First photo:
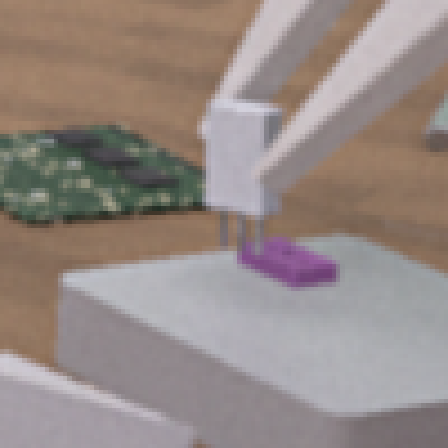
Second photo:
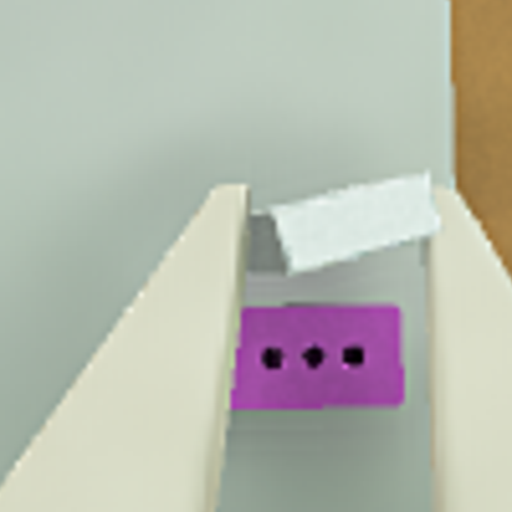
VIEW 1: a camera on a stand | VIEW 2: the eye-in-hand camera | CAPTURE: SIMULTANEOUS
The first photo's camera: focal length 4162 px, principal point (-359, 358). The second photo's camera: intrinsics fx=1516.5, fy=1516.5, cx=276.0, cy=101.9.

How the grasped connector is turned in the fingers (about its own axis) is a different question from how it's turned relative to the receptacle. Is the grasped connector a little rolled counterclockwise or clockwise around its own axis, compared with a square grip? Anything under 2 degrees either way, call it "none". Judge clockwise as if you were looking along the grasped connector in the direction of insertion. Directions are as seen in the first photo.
Counterclockwise
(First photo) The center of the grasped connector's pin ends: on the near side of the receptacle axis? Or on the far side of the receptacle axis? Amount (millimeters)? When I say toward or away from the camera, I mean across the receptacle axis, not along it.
Near side, 8.3 mm
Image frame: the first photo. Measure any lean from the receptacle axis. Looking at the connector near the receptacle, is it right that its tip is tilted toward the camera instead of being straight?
Yes
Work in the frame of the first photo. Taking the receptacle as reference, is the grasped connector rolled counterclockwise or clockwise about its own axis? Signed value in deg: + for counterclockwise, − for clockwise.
14
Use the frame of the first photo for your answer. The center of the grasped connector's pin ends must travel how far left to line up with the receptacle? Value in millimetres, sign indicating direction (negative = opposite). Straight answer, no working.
-7.4
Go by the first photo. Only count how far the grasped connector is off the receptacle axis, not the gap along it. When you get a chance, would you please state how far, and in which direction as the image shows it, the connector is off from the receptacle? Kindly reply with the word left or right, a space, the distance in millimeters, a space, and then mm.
left 7.4 mm
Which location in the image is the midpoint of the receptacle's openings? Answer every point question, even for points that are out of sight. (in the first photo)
(288, 253)
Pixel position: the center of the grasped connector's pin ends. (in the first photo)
(240, 251)
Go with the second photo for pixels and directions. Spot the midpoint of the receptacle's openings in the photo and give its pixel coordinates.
(313, 357)
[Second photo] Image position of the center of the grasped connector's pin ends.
(290, 228)
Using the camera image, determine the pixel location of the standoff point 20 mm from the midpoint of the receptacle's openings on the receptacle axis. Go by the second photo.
(354, 373)
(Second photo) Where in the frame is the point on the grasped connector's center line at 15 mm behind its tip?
(332, 225)
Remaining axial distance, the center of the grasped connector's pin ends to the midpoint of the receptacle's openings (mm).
2.2 mm
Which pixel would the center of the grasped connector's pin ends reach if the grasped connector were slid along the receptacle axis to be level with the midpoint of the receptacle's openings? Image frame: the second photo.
(286, 229)
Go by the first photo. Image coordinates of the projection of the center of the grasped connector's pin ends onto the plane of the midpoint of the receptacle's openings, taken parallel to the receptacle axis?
(239, 265)
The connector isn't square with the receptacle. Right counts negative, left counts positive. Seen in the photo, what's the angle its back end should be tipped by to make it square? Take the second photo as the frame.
5°
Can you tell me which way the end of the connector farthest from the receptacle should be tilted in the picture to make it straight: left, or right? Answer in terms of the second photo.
Left
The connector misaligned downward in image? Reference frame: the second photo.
No
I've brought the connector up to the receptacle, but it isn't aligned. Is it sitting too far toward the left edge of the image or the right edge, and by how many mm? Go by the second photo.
The left edge, 2.3 mm
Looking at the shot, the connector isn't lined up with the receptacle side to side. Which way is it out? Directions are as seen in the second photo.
Left
